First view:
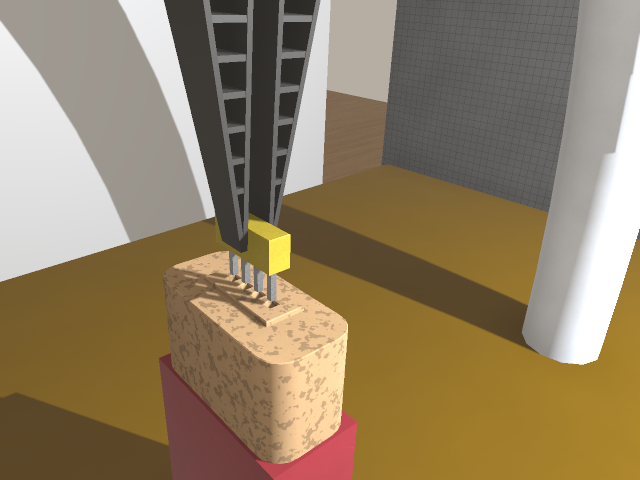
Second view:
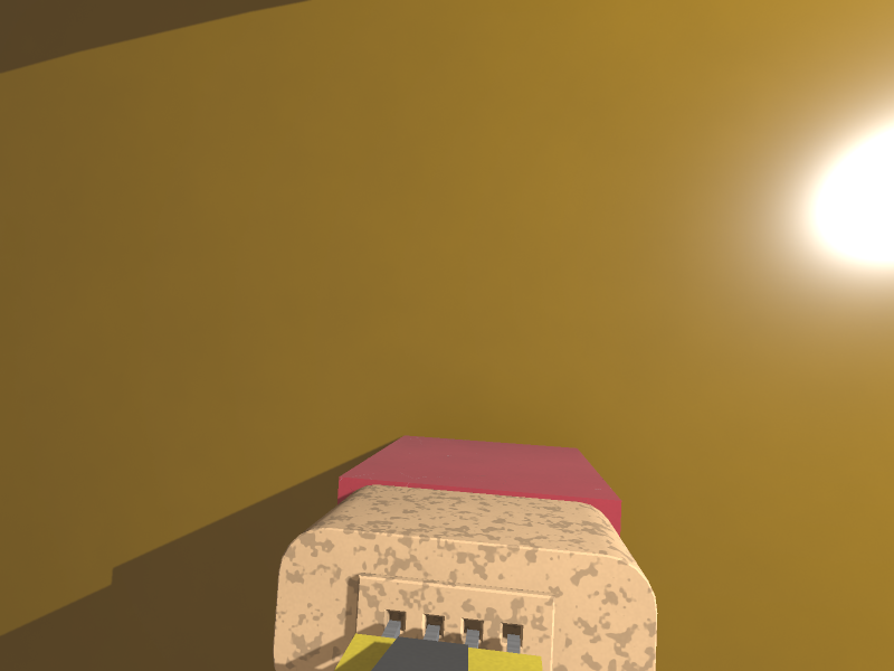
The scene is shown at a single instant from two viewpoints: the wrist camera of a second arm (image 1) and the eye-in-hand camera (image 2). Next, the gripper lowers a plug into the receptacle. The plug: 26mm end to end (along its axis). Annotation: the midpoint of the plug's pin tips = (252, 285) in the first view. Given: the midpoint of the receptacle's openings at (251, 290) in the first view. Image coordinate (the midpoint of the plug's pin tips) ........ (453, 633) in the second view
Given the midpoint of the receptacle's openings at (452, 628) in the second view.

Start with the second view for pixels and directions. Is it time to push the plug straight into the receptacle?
Yes. It's lined up and straight, so slide it straight in.
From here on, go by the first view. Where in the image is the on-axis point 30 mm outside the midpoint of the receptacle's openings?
(250, 216)
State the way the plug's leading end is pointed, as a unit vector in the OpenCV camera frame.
[-0.04, 0.90, 0.44]
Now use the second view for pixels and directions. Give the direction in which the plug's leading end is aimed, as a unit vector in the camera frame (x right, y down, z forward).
[0.12, 0.06, 0.99]
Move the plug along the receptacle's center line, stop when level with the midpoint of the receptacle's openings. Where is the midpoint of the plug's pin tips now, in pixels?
(454, 628)
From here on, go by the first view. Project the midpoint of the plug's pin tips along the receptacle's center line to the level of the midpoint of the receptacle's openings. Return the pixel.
(252, 290)
